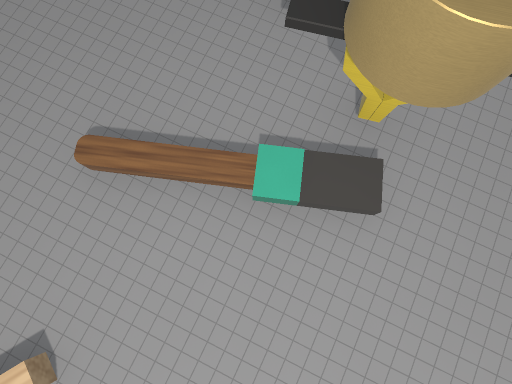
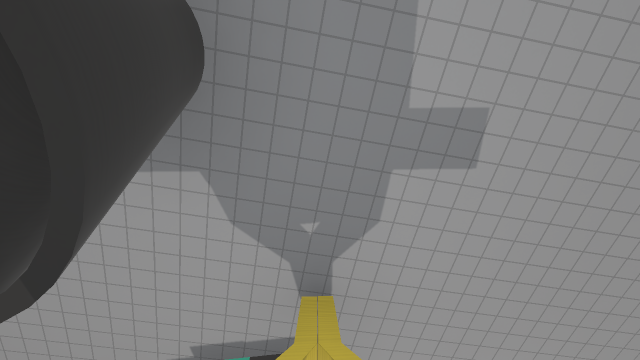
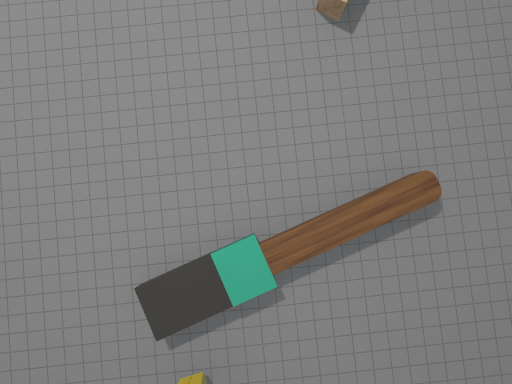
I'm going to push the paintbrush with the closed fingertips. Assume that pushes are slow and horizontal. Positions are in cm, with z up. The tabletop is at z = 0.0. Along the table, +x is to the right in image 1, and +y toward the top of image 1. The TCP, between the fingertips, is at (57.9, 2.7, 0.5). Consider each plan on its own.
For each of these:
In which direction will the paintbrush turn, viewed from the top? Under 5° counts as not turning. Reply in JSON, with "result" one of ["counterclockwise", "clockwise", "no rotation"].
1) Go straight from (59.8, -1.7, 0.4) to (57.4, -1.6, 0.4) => {"result": "no rotation"}
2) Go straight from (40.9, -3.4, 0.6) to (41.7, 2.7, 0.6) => {"result": "clockwise"}
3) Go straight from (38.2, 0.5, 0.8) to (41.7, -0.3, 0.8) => {"result": "no rotation"}
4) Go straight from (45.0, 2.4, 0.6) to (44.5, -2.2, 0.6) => {"result": "counterclockwise"}
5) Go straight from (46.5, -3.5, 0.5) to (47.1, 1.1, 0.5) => {"result": "clockwise"}
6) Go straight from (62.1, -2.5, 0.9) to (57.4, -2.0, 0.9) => {"result": "no rotation"}
